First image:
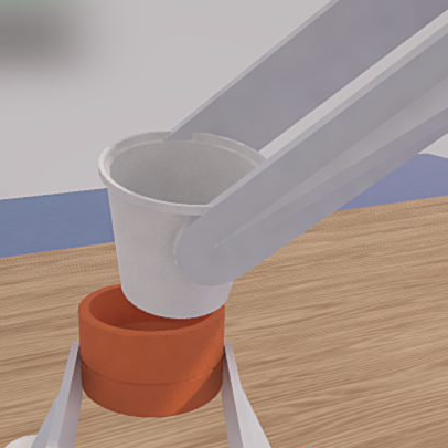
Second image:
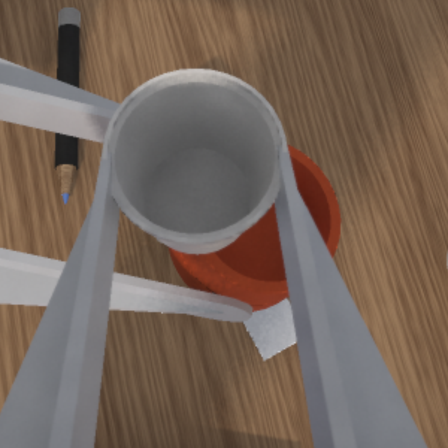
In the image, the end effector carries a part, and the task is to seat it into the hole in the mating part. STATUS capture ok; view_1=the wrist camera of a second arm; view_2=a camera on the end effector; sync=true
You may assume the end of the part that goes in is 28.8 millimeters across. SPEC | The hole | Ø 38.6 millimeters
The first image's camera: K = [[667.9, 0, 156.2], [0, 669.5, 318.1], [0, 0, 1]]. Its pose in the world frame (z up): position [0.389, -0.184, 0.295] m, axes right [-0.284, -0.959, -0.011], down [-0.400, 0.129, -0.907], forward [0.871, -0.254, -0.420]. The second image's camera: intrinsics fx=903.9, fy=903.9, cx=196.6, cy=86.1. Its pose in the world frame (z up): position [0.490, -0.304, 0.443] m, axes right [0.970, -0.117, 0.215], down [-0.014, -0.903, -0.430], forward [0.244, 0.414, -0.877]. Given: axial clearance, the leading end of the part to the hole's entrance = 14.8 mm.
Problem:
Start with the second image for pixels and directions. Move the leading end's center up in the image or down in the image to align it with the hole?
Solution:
Up
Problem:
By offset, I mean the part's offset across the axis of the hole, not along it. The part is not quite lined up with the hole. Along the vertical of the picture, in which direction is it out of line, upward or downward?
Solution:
Downward
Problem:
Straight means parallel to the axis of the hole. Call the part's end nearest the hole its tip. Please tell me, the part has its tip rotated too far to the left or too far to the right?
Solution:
Too far to the right.
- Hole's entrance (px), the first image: [151, 305]
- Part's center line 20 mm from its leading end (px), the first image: [181, 218]
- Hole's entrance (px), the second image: [265, 212]
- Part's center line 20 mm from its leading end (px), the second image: [195, 173]
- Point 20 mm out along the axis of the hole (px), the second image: [289, 189]
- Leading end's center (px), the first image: [175, 285]
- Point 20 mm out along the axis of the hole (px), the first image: [151, 242]
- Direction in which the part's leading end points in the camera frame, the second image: [0.02, 0.41, 0.91]
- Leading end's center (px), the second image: [197, 198]
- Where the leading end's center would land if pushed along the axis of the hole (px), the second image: [184, 215]
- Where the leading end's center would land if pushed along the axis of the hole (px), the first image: [174, 335]
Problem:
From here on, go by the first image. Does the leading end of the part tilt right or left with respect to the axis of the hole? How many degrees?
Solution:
3.4° left
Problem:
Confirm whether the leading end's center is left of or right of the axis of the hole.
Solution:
Right
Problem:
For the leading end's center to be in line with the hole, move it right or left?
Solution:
Left
